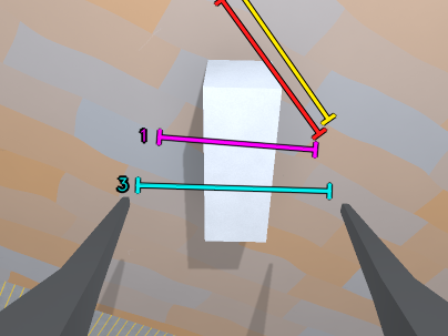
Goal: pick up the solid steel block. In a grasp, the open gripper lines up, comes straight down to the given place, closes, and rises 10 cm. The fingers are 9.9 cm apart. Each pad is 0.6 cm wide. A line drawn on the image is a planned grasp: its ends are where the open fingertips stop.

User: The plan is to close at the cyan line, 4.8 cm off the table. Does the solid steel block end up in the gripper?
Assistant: No
